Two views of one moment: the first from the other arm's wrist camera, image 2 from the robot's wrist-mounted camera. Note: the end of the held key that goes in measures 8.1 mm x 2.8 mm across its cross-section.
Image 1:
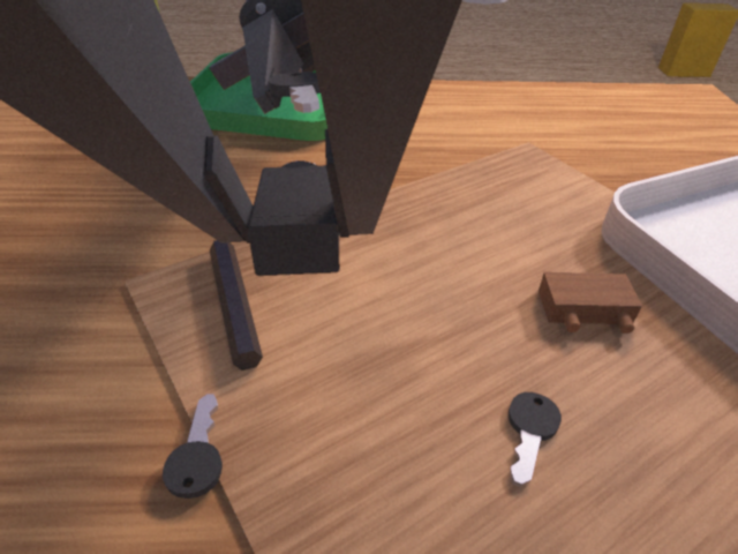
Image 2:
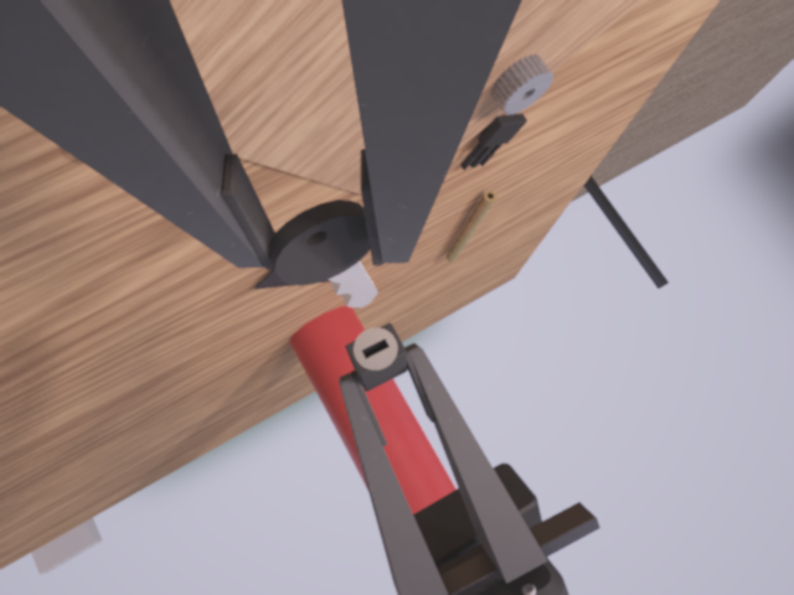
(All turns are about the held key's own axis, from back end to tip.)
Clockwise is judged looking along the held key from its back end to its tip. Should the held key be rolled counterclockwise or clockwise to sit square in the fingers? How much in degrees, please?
26° clockwise
